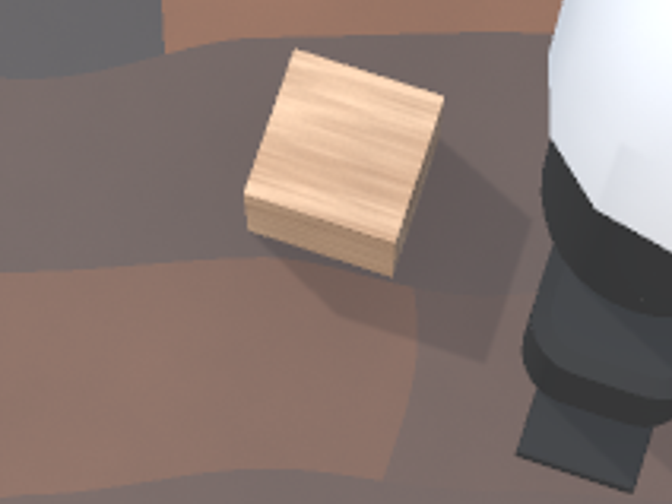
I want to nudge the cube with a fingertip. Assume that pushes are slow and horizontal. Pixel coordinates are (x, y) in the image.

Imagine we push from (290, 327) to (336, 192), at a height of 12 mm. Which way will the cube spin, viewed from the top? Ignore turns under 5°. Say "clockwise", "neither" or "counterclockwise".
neither

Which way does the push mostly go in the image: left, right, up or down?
up
